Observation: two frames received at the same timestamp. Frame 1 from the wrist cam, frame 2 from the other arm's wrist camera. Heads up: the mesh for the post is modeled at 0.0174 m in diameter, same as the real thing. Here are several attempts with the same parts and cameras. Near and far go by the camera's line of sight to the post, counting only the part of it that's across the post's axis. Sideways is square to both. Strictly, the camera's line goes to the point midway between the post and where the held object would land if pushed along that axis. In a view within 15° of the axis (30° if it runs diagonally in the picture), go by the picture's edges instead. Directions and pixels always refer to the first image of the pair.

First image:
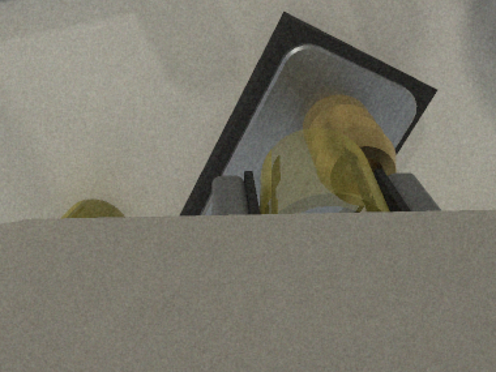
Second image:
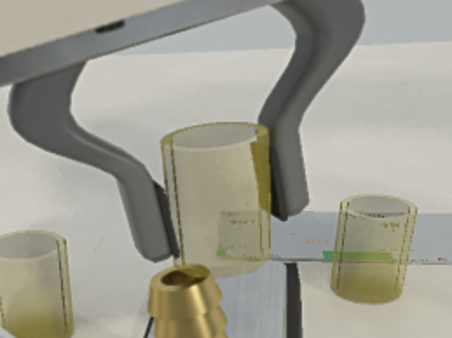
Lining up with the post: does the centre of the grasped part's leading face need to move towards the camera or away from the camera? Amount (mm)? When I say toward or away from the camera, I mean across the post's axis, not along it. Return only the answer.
away, 5 mm

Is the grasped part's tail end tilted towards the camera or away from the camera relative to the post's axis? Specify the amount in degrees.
towards, 4.2°

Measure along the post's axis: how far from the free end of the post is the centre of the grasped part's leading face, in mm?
2 mm

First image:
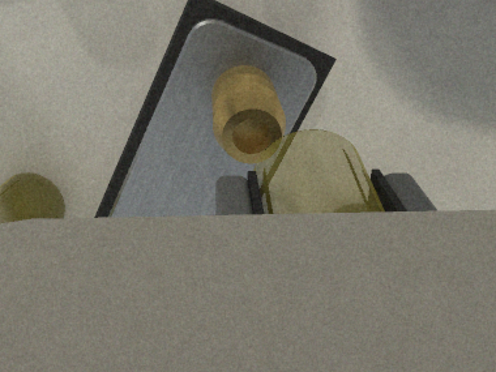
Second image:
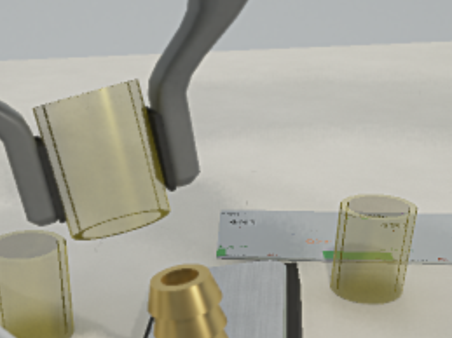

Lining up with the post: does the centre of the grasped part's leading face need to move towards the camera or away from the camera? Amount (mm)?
towards, 4 mm

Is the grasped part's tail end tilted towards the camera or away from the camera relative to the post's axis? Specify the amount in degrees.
away, 9.0°

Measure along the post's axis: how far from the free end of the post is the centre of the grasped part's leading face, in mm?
15 mm

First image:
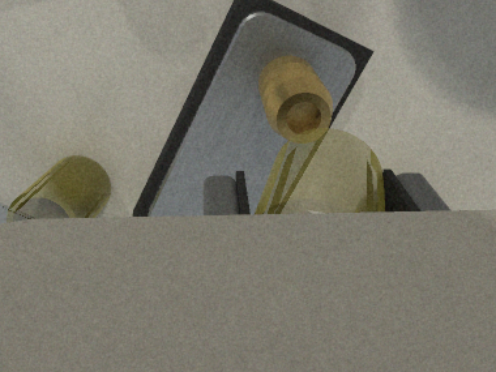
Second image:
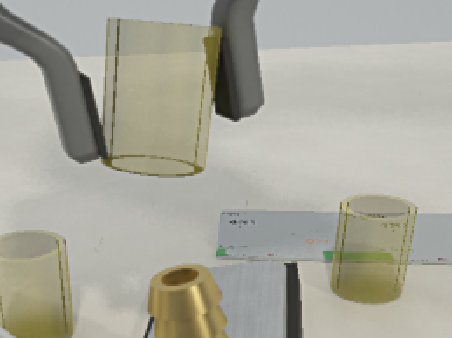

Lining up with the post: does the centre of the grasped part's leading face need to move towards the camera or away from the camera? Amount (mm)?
towards, 2 mm

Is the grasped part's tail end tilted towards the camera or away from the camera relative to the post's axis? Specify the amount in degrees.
towards, 8.0°

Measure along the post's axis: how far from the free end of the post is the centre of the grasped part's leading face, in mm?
25 mm

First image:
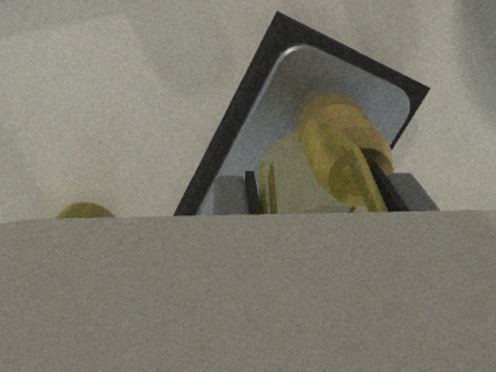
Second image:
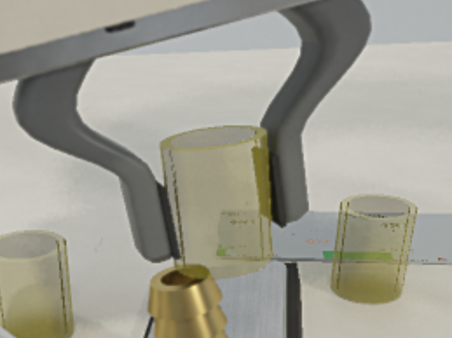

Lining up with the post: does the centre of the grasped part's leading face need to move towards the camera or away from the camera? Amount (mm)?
away, 6 mm

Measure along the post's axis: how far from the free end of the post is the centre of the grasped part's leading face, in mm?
1 mm

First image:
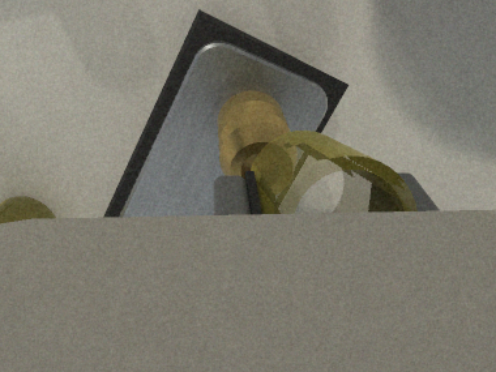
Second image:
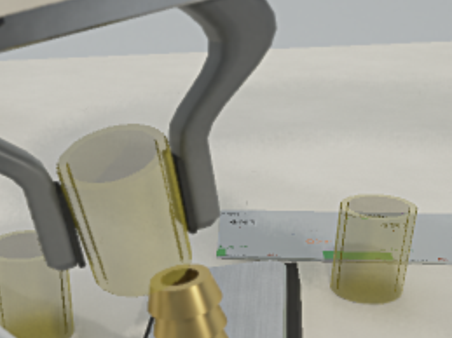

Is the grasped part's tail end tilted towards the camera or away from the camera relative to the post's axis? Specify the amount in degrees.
towards, 14.1°

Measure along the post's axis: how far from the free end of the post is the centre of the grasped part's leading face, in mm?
6 mm
